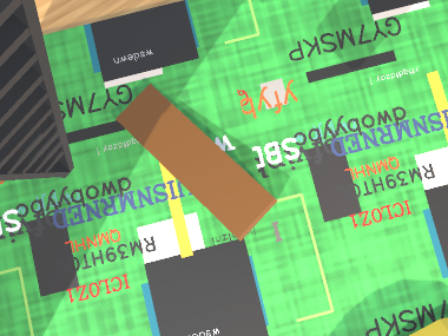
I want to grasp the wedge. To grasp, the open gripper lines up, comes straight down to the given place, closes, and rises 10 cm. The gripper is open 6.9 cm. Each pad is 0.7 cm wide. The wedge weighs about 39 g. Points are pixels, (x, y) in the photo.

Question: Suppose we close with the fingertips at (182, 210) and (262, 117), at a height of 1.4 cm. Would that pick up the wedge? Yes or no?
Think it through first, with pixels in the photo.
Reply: Way in: clear.
The fingers overlap it by 0.5 cm from their tips.
Width at the pads: 2.9 cm
Once gripped, the pads press on it head-on.
Weight: about 39 g
Center of mass: (210, 174), 0.2 cm horizontally from the middle of where it's gripped
The pads can hold that.
Answer: Yes
